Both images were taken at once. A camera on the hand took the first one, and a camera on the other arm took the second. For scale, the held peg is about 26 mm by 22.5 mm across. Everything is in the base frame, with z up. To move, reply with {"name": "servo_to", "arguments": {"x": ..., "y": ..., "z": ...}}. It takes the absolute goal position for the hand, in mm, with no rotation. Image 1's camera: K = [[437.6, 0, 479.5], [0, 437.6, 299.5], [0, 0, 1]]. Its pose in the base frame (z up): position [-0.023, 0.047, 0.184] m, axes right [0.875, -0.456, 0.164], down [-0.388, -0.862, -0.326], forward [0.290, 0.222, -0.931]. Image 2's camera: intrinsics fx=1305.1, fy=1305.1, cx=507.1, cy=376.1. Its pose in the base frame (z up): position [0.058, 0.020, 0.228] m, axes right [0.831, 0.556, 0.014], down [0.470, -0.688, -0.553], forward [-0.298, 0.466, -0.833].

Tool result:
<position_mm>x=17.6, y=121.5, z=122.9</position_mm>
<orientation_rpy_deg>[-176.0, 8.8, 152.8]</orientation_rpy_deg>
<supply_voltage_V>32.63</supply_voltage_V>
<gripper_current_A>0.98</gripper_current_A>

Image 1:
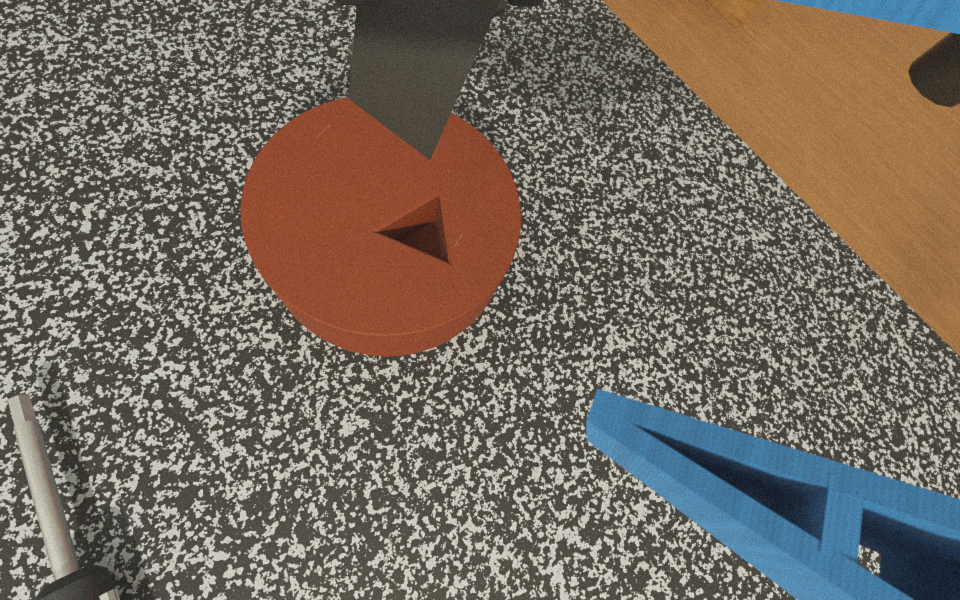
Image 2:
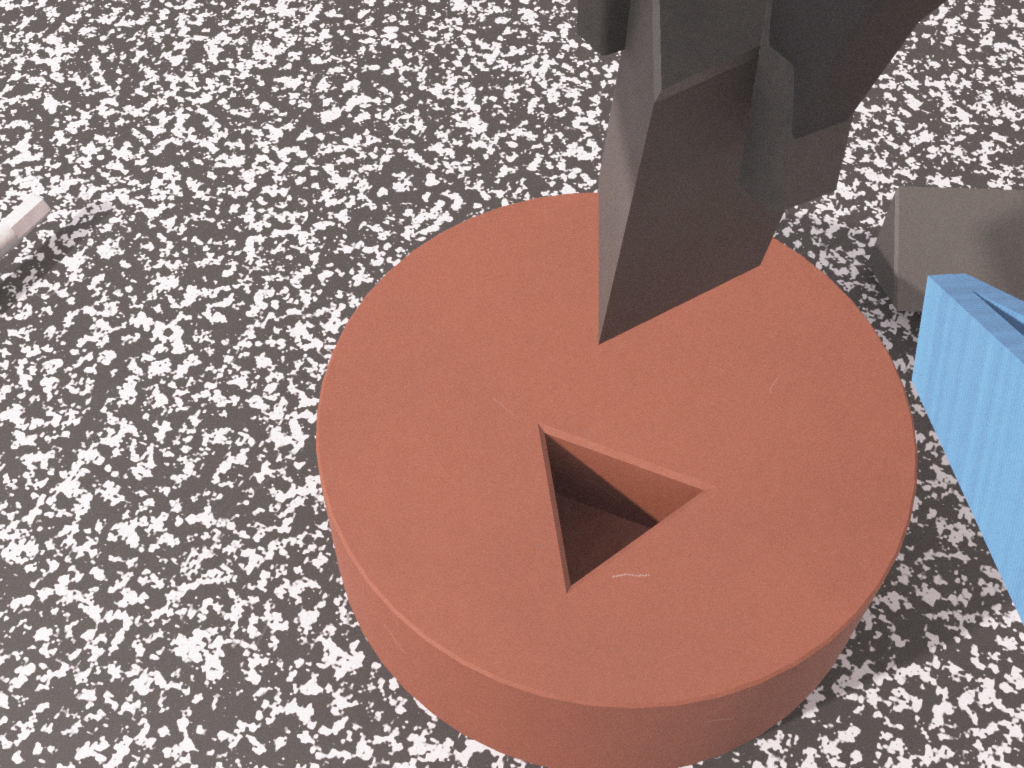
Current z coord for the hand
122.9
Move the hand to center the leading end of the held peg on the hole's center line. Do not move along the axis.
{"name": "servo_to", "arguments": {"x": 20.6, "y": 112.1, "z": 122.9}}
